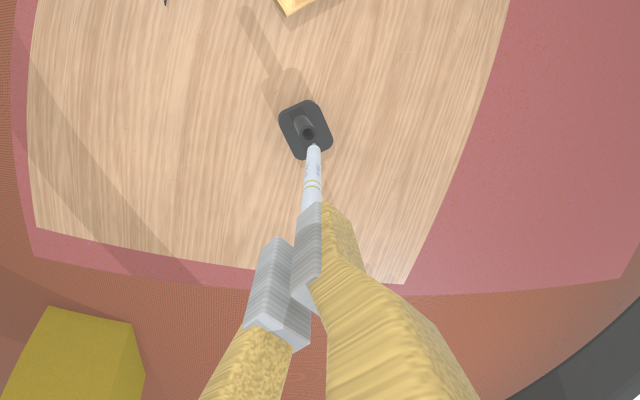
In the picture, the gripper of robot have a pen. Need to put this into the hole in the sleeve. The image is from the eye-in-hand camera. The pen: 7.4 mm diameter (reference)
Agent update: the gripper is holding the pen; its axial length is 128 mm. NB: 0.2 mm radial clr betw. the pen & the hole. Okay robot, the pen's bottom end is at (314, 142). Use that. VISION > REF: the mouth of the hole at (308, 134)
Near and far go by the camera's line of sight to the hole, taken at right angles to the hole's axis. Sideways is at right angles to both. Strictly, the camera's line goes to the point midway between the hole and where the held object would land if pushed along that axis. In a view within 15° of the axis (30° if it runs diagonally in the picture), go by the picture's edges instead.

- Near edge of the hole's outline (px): (305, 129)
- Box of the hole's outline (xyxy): [302, 128, 314, 140]
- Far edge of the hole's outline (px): (311, 139)
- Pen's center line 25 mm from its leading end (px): (313, 155)
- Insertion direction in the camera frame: [-0.17, -0.44, 0.88]
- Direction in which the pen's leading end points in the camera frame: [0.00, -0.44, 0.90]
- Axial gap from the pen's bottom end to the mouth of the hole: 0.0094 m
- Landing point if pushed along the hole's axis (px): (311, 138)
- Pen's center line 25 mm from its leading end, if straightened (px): (321, 154)
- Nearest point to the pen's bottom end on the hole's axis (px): (310, 138)
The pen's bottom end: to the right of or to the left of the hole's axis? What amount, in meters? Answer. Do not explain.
Right, 0.0006 m
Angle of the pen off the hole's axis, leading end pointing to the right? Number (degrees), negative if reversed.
9
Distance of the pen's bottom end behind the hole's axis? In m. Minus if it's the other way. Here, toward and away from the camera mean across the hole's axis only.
0.0035
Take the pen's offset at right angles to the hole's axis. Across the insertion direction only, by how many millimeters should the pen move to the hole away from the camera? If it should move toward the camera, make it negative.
-3.5 mm
